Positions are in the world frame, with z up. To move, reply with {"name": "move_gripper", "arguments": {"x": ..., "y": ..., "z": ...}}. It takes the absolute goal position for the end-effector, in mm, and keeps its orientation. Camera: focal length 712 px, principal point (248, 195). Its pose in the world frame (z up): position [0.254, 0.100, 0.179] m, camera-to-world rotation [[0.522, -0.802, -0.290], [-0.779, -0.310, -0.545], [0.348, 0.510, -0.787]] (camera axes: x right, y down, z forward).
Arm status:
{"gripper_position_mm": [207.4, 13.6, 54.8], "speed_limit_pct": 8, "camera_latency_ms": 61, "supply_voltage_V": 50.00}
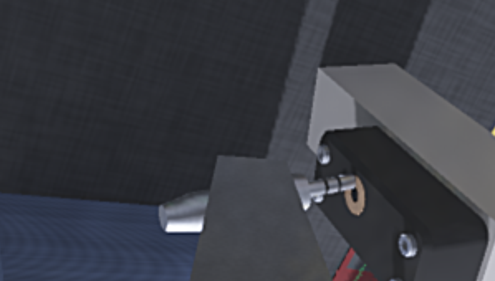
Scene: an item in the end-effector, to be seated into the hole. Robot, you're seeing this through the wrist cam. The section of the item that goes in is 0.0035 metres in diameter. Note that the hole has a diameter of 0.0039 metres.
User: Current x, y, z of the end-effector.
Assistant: [207.4, 13.6, 54.8]
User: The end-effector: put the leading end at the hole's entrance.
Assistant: {"name": "move_gripper", "arguments": {"x": 204.8, "y": 11.9, "z": 56.1}}
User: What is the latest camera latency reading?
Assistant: 61 ms
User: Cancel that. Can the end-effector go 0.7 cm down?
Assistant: {"name": "move_gripper", "arguments": {"x": 207.4, "y": 13.6, "z": 47.8}}
